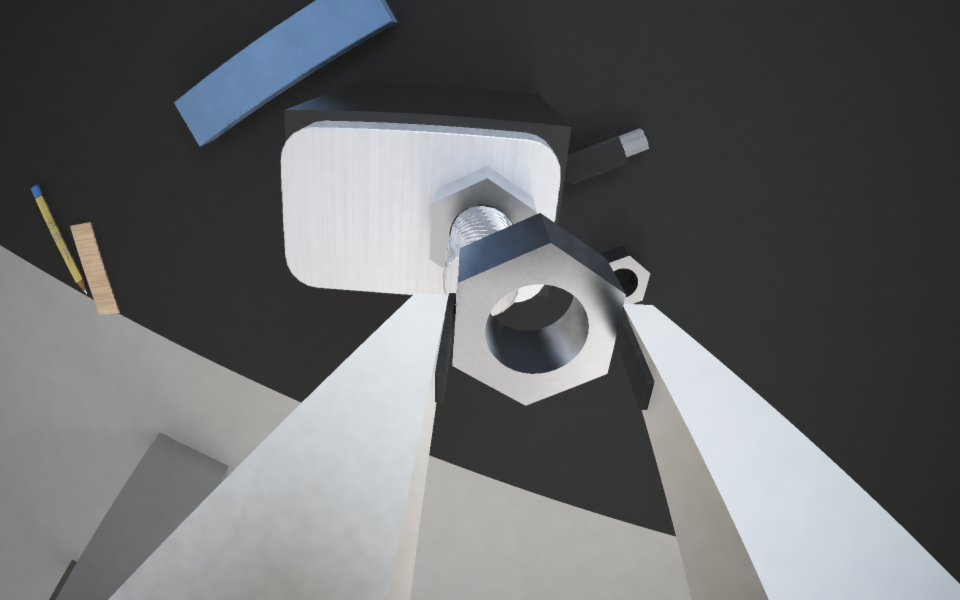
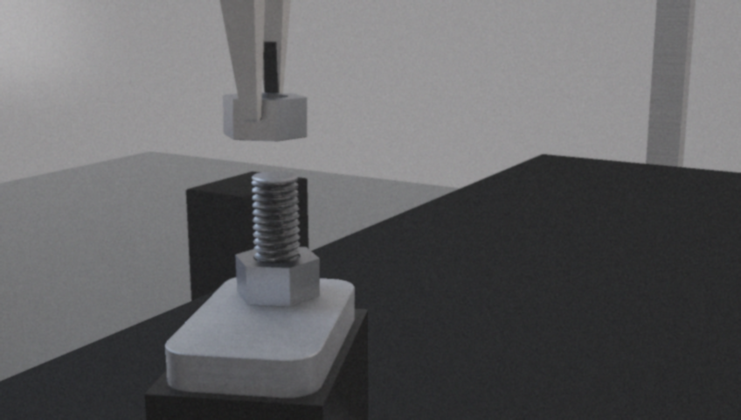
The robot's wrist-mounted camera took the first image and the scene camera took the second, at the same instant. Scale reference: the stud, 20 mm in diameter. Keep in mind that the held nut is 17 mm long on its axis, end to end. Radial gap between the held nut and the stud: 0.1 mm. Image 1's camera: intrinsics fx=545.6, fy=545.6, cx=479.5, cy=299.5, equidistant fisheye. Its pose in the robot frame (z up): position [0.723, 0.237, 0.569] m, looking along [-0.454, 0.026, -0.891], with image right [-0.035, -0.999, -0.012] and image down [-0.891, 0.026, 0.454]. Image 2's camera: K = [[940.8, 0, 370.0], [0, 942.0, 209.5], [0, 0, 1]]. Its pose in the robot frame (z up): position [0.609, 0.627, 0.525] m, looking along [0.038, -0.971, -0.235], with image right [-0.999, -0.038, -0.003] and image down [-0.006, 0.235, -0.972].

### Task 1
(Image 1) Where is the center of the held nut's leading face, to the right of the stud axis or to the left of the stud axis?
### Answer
Right
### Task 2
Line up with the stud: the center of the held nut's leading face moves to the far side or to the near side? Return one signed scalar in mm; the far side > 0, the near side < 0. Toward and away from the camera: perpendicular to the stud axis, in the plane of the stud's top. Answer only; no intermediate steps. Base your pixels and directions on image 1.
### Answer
5
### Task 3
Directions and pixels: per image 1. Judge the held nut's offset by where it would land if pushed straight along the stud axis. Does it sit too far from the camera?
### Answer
No.
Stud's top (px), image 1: (481,285)
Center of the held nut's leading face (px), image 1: (529,291)
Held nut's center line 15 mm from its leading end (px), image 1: (536,326)
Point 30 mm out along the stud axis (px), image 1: (479,349)
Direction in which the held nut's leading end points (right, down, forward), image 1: [-0.01, -0.47, 0.88]
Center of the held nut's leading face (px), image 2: (265,135)
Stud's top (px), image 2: (274,175)
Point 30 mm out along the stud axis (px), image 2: (272,104)
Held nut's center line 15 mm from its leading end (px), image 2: (264,100)
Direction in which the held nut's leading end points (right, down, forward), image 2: [-0.02, 0.98, 0.21]
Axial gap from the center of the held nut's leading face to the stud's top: 15 mm
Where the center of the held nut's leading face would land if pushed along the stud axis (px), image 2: (266,170)
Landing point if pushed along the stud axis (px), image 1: (525,264)
